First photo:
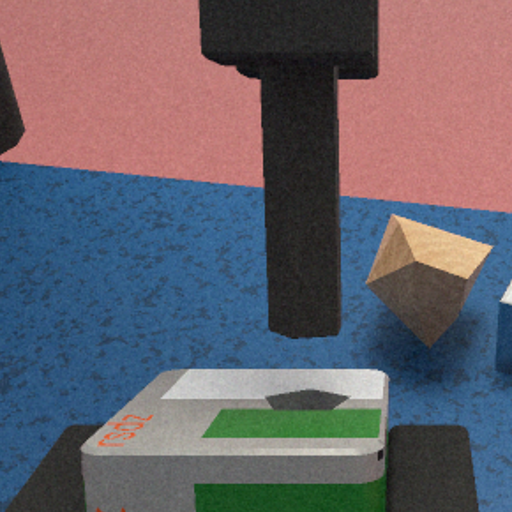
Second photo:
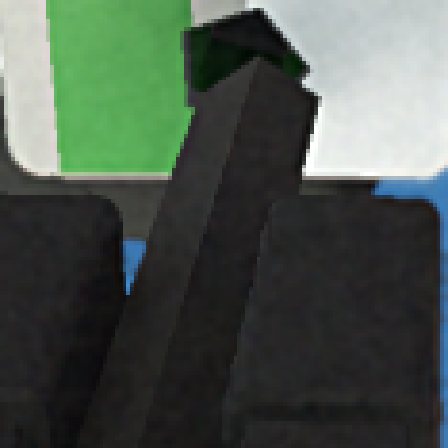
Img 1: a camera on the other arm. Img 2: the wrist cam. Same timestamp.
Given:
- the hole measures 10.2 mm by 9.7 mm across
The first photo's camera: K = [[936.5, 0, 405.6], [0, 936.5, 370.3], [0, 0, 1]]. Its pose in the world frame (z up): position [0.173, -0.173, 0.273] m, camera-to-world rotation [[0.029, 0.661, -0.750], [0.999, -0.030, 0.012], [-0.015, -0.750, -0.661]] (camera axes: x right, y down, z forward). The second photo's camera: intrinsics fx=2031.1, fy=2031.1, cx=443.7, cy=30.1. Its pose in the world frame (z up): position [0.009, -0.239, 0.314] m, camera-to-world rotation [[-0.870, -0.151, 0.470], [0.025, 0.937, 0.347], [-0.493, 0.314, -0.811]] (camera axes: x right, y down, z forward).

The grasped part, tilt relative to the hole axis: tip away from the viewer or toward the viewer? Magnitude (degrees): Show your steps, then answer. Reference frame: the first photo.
If it were straight, the grasped part would be seen about 79° from end-on
It's seen about 79° from end-on
Its tail end leans 79 - 79 = 0°
Answer: 0°
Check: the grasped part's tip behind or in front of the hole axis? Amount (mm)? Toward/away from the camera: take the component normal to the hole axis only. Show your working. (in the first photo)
The first photo: tip at (308, 331), hole at (306, 400)
The second photo: tip at (261, 113), hole at (241, 69)
Let g be the gap along the axis, d the offset away from the first photo's camera, and s the offset to the right in the first photo
s ≈ 0.4 mm
In the first photo it looks 8.0 mm out along the axis: 0.97 g + 0.26 d = 8.0
In the second photo it looks 2.3 mm across the axis (right is positive): 0.91 d + 0.41 s = 2.3
Solving: g = 7.6 mm, d = 2.3 mm
Answer: Behind, 2.3 mm
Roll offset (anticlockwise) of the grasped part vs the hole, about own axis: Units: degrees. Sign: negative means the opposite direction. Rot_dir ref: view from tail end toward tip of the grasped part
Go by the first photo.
17
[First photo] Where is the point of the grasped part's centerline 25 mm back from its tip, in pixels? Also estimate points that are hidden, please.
(302, 107)
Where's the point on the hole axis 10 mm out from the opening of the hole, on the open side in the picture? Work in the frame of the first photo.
(304, 314)
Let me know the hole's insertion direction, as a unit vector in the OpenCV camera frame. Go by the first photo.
[0.00, 0.97, 0.23]
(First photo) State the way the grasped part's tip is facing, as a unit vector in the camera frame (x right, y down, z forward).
[0.00, 0.97, 0.24]
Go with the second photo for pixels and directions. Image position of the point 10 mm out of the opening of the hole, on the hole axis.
(224, 124)
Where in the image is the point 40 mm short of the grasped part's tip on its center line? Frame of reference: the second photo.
(172, 420)
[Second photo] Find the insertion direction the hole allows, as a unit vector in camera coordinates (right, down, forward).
[0.03, -0.37, 0.93]
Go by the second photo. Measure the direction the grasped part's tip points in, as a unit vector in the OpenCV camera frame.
[0.03, -0.37, 0.93]
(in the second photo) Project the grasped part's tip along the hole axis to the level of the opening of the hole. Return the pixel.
(272, 71)
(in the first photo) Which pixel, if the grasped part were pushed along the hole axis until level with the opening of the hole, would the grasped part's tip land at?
(309, 395)
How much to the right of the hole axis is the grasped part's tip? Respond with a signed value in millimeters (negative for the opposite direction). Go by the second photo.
2.3
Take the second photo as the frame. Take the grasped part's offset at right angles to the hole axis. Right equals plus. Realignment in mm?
-2.3 mm
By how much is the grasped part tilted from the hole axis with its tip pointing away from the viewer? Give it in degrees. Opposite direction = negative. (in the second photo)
0
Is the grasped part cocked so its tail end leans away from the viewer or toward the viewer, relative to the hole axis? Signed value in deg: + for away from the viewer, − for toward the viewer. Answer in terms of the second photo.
0
